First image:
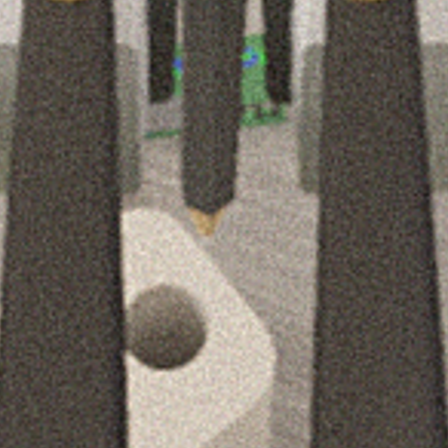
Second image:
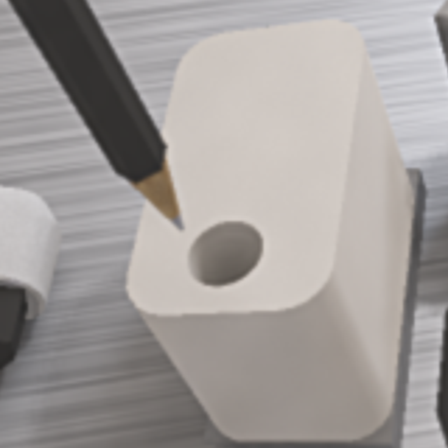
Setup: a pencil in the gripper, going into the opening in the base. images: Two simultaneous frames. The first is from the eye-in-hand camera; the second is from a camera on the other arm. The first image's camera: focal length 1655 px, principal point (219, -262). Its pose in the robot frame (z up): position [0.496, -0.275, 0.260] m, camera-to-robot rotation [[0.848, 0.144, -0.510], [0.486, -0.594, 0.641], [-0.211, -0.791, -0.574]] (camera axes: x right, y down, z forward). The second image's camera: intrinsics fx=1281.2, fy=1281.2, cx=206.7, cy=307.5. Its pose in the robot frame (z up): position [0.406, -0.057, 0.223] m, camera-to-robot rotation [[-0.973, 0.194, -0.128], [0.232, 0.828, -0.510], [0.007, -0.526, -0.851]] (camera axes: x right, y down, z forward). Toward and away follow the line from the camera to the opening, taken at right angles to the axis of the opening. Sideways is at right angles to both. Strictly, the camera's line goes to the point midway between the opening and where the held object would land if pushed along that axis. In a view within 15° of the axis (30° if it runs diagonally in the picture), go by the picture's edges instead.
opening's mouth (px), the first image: (165, 327)
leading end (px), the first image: (205, 243)
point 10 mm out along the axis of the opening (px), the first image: (163, 303)
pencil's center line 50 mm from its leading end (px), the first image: (211, 68)
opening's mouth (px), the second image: (225, 253)
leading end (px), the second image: (182, 229)
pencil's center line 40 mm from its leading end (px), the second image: (77, 50)
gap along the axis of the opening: 18.2 mm
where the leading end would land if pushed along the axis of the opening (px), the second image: (220, 295)
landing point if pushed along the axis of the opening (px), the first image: (206, 288)

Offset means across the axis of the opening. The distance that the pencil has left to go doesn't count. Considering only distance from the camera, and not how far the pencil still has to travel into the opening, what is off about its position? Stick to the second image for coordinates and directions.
It is too close to the camera

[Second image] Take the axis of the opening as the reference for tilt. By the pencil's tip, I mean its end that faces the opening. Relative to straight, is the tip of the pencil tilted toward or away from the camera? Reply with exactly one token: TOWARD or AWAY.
AWAY

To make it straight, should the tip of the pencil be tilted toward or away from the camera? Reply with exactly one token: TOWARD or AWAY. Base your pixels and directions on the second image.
TOWARD

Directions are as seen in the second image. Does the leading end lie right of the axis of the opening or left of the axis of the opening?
left

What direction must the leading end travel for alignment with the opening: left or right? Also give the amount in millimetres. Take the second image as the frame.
right, 4.0 mm

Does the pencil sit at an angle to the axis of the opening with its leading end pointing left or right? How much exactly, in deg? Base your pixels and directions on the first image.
left, 1°

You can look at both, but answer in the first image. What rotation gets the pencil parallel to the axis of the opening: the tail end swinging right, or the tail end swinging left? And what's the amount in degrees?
left, 1°

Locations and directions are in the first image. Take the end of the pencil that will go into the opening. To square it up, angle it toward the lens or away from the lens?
Away from the lens
